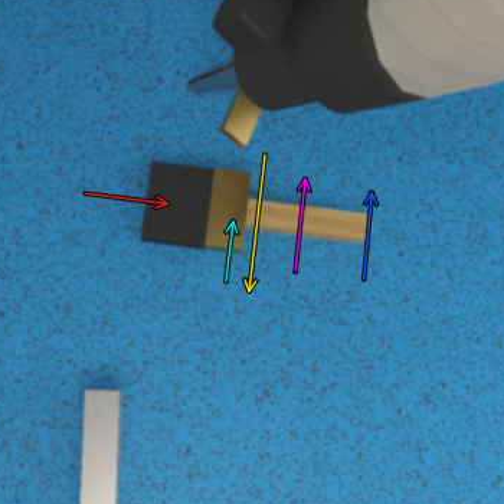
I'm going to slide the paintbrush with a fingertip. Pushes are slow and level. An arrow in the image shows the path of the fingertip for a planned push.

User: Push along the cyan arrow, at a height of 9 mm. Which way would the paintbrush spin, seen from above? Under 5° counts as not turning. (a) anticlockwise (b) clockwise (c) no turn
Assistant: c

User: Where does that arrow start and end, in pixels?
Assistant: From [225, 281] to [233, 221]
